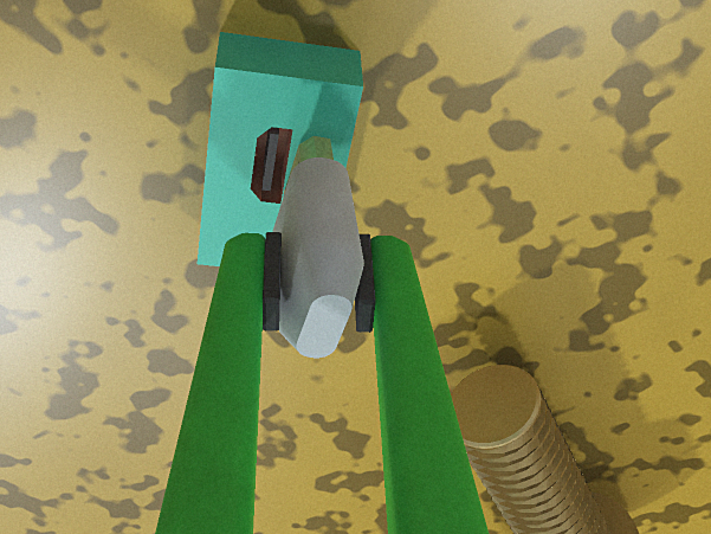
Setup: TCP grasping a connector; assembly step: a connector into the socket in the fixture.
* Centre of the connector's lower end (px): [304, 170]
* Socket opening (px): [270, 165]
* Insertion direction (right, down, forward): [-0.02, -0.66, 0.75]
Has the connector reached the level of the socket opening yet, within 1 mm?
Yes
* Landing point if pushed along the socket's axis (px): [304, 169]
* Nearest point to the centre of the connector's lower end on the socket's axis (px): [270, 167]
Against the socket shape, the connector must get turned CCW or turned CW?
CCW
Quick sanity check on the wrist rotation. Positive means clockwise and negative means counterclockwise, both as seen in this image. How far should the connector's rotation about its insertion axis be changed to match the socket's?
-7°
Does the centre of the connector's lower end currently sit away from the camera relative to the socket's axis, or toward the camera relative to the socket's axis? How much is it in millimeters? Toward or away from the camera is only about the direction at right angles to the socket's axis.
Away, 0.5 mm
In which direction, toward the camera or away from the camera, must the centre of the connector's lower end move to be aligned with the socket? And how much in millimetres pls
Toward, 0.5 mm
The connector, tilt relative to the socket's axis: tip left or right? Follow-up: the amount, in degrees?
Left, 4°
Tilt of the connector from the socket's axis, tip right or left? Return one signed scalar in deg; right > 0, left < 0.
-4
